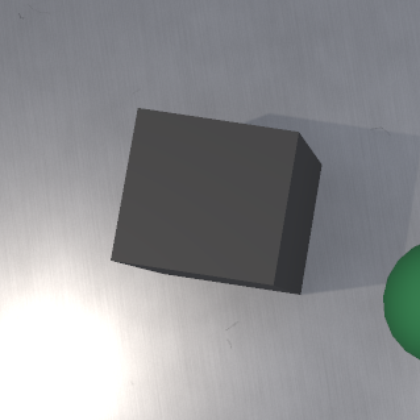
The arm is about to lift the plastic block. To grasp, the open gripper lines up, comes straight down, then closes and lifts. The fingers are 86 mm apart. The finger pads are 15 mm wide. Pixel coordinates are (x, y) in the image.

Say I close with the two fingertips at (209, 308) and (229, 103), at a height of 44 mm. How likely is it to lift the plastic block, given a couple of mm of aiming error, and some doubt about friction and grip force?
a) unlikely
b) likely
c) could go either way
b
